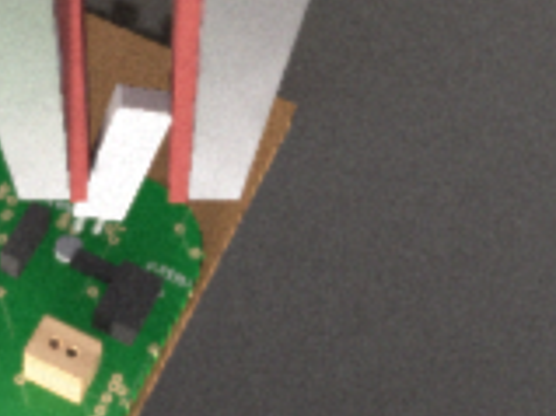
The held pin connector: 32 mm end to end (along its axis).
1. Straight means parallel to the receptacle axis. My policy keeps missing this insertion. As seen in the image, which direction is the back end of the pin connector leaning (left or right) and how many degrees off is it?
Right, 8 degrees
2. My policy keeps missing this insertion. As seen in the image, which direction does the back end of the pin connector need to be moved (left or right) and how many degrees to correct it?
Left, 8 degrees
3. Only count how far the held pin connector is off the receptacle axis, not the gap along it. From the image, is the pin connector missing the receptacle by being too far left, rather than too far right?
No
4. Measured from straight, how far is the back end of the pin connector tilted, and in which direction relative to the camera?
2°, toward the camera
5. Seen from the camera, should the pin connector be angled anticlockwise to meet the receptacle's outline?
No
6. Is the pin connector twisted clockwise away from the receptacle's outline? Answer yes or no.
No
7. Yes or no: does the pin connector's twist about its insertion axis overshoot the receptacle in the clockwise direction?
No
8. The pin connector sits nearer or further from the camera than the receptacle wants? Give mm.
Further, 13 mm.
